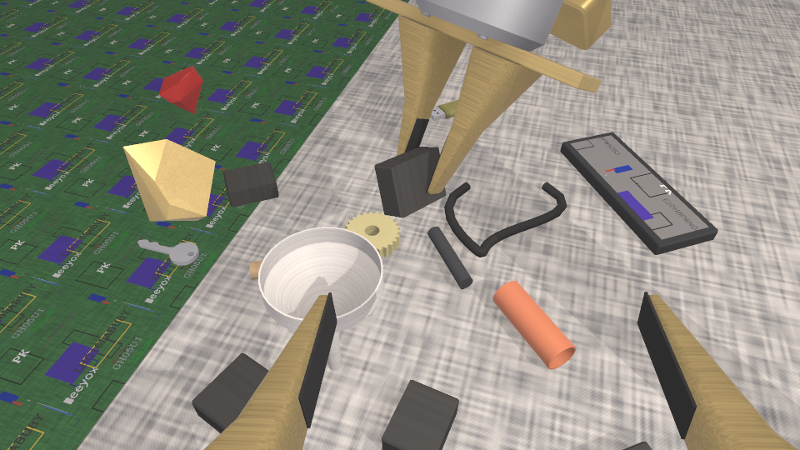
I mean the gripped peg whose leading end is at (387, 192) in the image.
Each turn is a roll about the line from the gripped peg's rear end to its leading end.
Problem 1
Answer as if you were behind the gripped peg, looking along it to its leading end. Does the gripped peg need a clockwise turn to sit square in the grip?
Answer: no
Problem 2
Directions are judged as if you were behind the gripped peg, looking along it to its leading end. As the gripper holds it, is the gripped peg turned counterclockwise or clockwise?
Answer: clockwise
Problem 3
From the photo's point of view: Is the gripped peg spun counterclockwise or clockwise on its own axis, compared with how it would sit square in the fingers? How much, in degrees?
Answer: 24 degrees counterclockwise
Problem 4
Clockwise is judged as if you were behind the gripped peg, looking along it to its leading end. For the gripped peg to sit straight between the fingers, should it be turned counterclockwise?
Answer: yes
